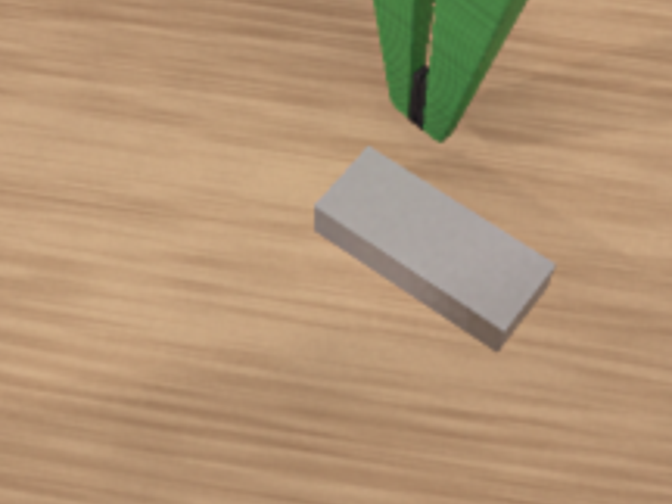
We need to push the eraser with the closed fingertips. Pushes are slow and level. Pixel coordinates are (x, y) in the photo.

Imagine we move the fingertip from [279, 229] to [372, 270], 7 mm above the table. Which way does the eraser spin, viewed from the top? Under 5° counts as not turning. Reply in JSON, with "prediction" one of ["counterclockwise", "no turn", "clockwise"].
{"prediction": "no turn"}
